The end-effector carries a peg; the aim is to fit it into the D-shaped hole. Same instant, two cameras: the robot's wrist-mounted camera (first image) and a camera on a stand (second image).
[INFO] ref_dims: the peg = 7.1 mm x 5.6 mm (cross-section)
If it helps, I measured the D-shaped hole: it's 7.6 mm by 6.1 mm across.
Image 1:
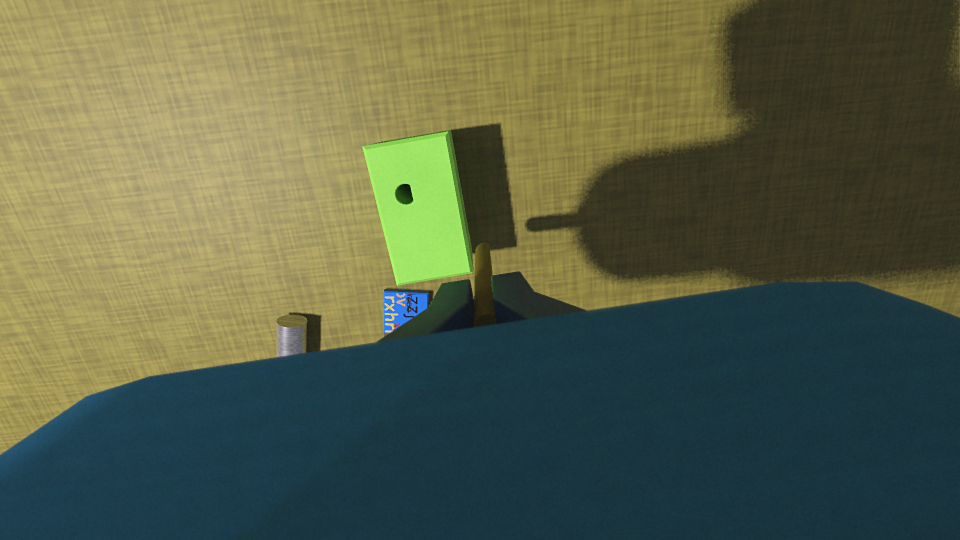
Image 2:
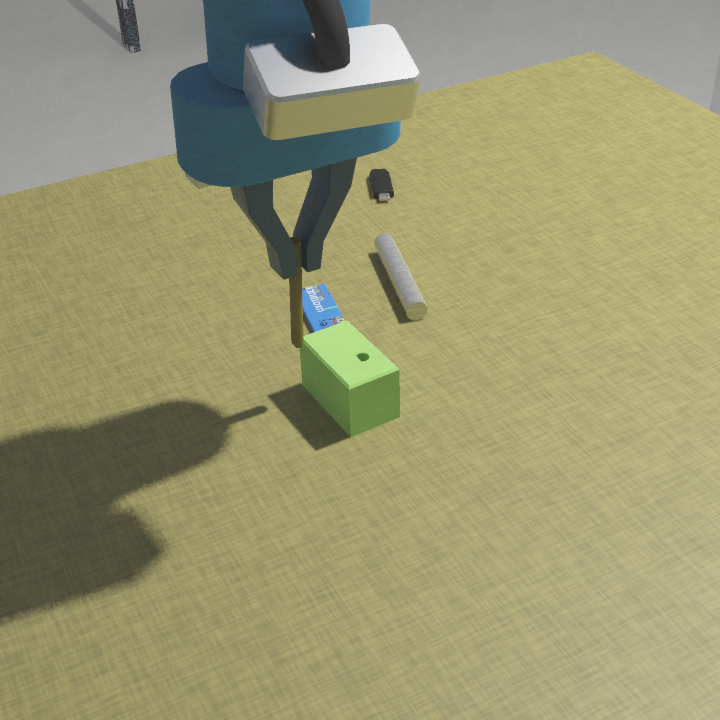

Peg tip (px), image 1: (484, 251)
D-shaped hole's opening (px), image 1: (405, 194)
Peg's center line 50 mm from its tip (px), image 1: (487, 302)
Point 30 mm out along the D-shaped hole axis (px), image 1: (393, 210)
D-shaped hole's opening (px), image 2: (361, 356)
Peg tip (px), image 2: (297, 344)
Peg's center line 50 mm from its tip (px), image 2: (294, 265)
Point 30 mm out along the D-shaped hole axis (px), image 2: (360, 310)
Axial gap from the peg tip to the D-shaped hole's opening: 3 mm
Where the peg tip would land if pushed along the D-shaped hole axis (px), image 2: (297, 348)
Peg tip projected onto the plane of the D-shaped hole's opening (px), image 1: (484, 249)
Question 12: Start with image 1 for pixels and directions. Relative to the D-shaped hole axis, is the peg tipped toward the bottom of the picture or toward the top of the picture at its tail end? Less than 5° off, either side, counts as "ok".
ok
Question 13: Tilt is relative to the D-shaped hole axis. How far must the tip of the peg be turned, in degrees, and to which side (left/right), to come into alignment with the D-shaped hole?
2 degrees, left
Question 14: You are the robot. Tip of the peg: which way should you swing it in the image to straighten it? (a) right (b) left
b
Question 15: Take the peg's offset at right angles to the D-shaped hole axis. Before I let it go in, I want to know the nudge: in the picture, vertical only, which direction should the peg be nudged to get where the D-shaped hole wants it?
Up
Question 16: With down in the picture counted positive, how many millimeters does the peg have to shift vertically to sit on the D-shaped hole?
-22 mm
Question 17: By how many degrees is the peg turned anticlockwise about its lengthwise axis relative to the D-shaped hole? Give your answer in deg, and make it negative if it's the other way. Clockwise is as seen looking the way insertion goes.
0
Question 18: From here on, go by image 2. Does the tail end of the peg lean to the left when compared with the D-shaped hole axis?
No
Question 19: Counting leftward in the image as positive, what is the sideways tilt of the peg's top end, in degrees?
-2°
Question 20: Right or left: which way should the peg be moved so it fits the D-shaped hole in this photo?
right
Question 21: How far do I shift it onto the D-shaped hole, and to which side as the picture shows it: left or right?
35 mm to the right
